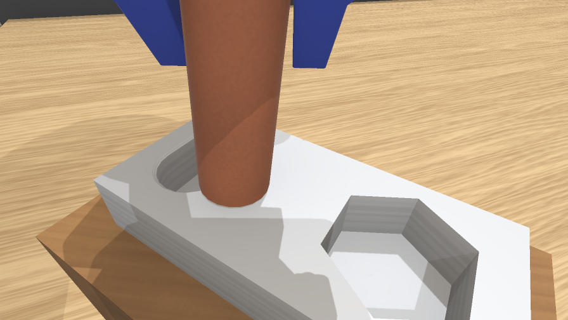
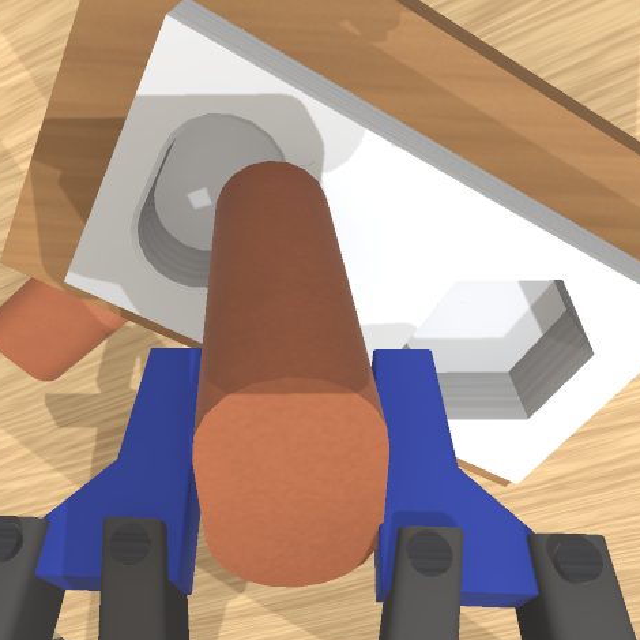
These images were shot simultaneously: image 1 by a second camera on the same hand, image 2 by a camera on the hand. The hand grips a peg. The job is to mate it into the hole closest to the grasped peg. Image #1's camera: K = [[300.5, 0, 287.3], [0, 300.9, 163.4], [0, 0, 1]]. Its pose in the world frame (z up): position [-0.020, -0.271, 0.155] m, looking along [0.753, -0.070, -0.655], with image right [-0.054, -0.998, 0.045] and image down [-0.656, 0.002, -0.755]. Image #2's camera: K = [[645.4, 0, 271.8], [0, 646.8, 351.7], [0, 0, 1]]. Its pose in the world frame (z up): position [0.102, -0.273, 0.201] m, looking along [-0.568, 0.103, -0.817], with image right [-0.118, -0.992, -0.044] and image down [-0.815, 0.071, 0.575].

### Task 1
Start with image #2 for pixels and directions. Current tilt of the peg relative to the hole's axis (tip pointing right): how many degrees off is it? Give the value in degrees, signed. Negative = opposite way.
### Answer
-4.4

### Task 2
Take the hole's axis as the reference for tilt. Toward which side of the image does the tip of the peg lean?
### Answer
Left

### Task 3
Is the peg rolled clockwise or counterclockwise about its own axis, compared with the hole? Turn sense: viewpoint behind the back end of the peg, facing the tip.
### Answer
counterclockwise

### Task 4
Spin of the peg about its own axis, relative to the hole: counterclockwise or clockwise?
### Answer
counterclockwise

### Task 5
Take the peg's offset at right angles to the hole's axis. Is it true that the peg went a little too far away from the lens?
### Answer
Yes
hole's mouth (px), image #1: (205, 155)
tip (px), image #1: (238, 166)
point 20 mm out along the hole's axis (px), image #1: (196, 100)
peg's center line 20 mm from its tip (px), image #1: (238, 110)
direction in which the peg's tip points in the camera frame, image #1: [-0.12, 0.74, 0.66]
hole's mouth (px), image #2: (208, 211)
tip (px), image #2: (273, 248)
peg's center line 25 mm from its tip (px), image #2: (279, 322)
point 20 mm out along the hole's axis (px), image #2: (192, 263)
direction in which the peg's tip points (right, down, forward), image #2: [-0.03, -0.58, 0.81]
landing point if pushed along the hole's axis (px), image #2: (273, 244)
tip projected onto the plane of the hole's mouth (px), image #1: (238, 170)

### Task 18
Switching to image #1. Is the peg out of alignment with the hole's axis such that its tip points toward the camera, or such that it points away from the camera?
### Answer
away

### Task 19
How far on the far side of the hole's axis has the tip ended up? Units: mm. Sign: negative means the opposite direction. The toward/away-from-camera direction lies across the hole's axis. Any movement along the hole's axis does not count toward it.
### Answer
-9.6

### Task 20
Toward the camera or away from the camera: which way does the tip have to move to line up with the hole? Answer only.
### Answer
away
